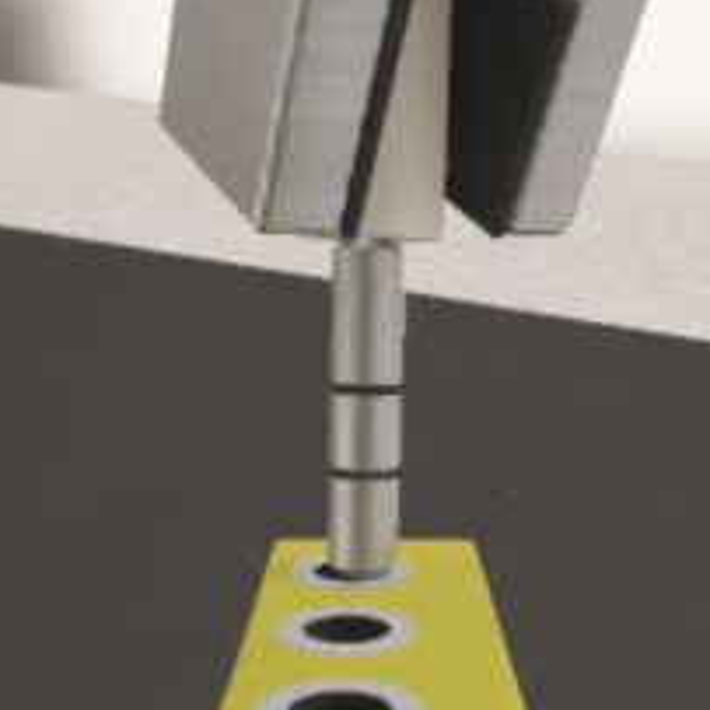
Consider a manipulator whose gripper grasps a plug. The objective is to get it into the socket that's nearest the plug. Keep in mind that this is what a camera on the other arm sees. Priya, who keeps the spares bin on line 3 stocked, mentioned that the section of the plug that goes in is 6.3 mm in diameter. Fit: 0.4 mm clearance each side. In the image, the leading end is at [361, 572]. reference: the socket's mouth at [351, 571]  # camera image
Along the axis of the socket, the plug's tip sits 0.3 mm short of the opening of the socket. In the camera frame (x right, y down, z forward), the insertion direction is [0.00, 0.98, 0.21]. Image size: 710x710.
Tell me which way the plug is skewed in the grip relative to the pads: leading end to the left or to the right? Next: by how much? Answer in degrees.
Left, 3 deg
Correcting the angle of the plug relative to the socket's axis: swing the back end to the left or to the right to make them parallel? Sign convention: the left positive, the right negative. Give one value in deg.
1
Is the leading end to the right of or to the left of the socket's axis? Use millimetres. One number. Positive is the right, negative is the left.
1
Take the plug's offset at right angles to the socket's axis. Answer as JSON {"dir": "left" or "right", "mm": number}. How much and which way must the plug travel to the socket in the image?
{"dir": "left", "mm": 1}
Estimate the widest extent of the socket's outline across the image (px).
76 px
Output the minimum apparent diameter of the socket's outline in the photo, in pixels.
22 px
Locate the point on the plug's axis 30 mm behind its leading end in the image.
[369, 238]
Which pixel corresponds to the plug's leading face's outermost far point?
[361, 567]
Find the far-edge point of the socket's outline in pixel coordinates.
[351, 560]
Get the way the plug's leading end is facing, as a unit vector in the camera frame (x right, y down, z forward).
[-0.02, 0.99, 0.17]
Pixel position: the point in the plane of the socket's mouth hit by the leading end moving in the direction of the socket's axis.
[361, 575]
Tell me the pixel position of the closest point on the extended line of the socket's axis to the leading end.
[351, 568]
